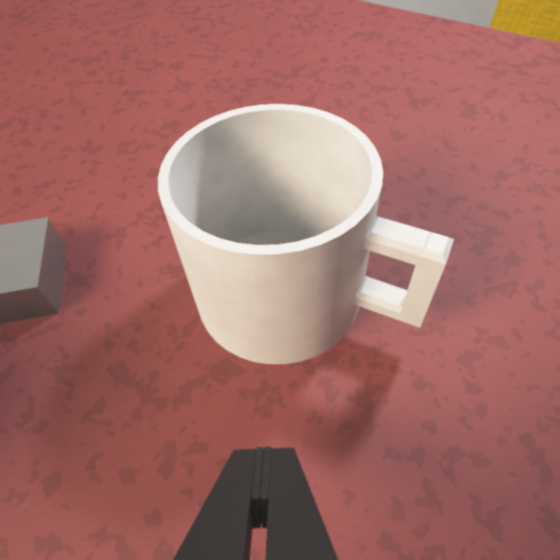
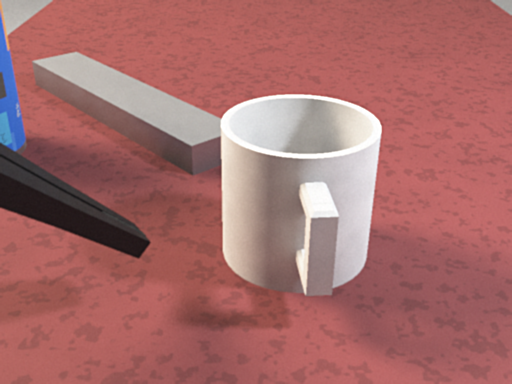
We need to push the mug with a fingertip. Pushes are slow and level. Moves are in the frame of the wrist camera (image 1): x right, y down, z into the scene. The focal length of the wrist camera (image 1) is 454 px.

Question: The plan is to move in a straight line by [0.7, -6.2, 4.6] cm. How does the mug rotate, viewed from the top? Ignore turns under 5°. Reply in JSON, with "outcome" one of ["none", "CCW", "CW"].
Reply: {"outcome": "none"}
